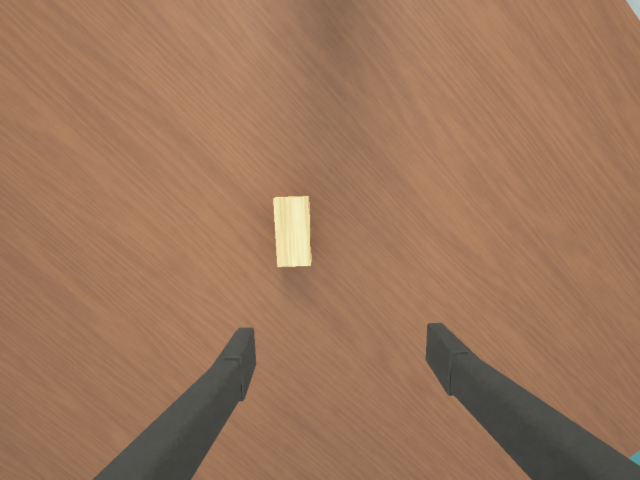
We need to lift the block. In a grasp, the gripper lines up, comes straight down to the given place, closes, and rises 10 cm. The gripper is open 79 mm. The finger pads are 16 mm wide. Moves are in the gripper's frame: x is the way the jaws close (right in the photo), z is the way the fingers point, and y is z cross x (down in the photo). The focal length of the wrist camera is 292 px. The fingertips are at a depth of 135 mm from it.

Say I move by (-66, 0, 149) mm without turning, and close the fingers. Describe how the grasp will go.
A finger hits the block on the way in.

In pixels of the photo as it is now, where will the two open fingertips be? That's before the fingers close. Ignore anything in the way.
(218, 264) and (300, 262)

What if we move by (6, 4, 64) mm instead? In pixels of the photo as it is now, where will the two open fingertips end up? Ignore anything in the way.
(284, 300) and (400, 297)

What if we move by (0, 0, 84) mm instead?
(278, 285) and (384, 283)

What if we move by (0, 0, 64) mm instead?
(274, 295) and (391, 292)

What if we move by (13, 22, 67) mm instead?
(294, 324) and (407, 321)
